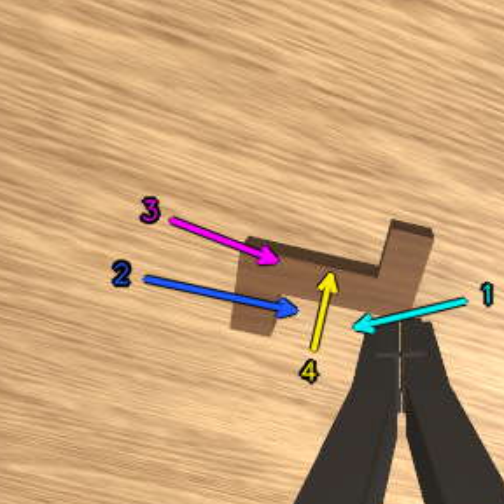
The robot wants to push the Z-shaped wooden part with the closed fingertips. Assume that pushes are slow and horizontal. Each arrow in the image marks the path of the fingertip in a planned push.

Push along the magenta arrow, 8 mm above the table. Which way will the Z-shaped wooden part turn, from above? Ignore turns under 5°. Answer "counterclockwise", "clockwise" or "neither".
neither
